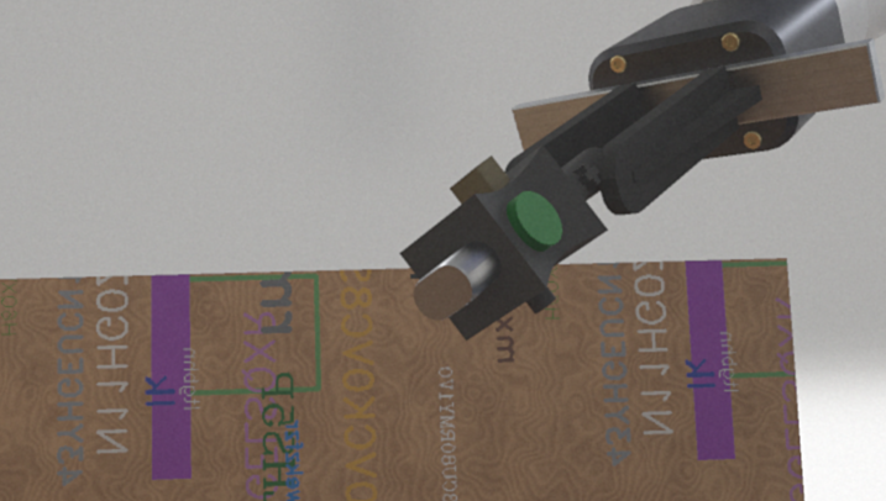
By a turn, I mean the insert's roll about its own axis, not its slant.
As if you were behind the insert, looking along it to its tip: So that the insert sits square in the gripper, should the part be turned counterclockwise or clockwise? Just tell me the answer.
Counterclockwise

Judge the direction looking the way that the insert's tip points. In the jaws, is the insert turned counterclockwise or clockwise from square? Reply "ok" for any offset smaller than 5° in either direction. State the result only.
Clockwise
